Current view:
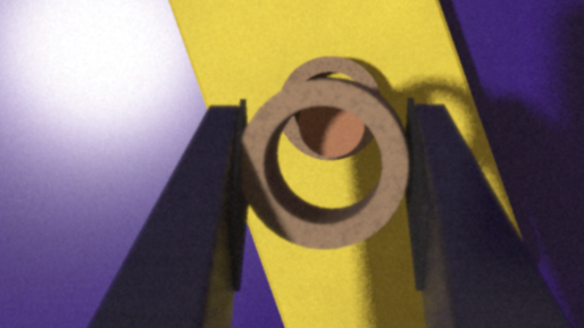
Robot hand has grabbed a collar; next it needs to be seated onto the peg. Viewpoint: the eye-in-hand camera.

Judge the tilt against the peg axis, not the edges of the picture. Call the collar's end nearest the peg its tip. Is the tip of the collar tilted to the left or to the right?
The tip is tilted to the right.
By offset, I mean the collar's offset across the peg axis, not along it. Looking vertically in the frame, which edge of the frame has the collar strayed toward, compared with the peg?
The bottom edge
